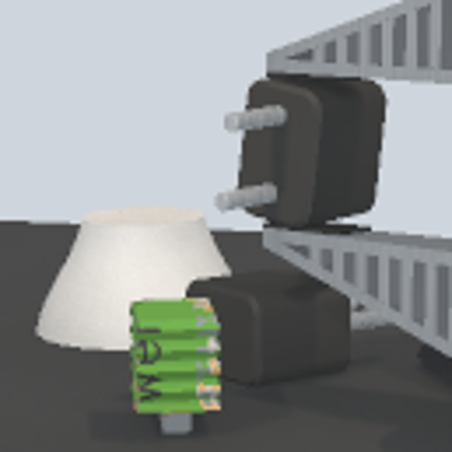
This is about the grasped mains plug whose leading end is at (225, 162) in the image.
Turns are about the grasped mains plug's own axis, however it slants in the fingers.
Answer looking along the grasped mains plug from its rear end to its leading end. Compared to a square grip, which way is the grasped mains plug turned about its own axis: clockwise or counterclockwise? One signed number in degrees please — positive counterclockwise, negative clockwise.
9
